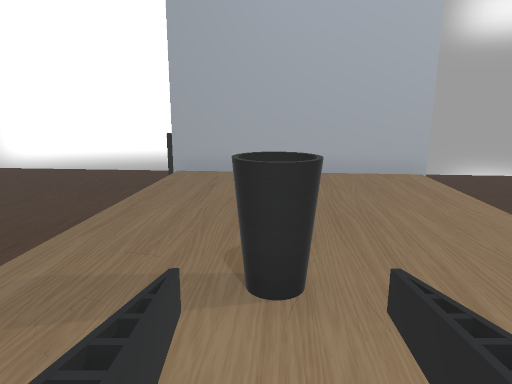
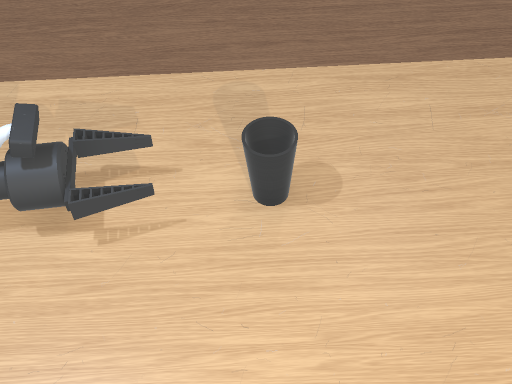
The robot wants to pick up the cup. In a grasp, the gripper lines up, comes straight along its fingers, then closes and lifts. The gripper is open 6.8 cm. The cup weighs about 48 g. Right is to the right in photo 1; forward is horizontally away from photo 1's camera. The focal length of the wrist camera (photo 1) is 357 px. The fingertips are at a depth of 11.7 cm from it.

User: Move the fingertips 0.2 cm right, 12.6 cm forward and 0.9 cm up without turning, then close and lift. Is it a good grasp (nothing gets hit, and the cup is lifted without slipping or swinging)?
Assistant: Yes

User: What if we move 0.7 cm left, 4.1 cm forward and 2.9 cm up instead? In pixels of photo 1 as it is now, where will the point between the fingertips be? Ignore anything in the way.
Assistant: [261, 178]

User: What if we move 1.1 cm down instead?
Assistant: [284, 319]

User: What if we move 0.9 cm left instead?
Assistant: [257, 290]
